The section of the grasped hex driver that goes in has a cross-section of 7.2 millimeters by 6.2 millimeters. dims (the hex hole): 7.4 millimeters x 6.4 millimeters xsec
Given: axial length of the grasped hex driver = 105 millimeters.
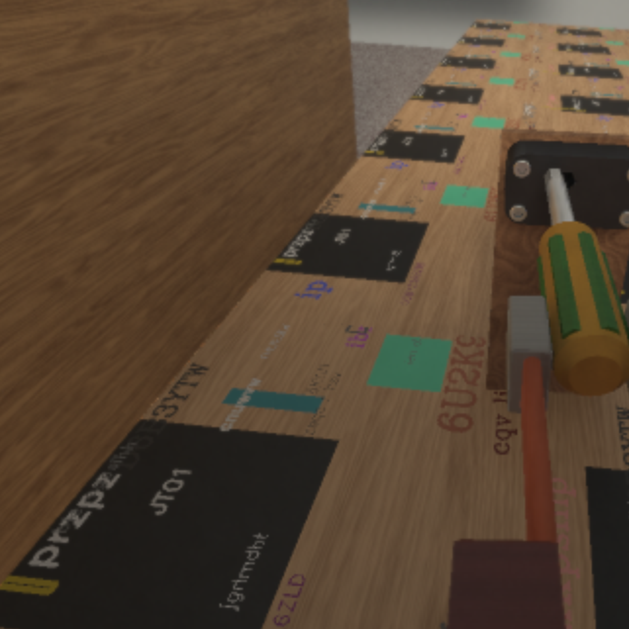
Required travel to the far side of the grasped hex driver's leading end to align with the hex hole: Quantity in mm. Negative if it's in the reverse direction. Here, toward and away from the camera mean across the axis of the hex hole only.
+4.8
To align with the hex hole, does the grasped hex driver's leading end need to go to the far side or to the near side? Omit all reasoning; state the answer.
far side
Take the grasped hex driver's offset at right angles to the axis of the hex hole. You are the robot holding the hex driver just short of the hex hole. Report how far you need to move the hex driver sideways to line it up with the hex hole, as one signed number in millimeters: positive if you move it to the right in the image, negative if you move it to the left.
+3.9 mm
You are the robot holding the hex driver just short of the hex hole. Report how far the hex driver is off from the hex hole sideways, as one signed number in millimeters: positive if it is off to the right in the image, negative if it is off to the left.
-3.9 mm
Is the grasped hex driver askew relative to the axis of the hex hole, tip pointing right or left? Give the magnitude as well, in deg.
0°
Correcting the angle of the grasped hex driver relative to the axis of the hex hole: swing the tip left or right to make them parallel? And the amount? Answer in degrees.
0°
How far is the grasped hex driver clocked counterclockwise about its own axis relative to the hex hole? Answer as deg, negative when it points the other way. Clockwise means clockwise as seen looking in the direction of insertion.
+2
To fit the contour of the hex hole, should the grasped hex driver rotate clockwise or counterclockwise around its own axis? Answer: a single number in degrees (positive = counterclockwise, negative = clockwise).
-2
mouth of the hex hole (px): (565, 181)
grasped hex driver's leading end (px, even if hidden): (553, 175)
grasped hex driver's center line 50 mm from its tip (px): (567, 243)
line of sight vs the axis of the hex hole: 24°
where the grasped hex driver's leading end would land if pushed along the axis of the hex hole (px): (552, 172)
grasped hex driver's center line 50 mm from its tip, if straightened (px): (568, 241)
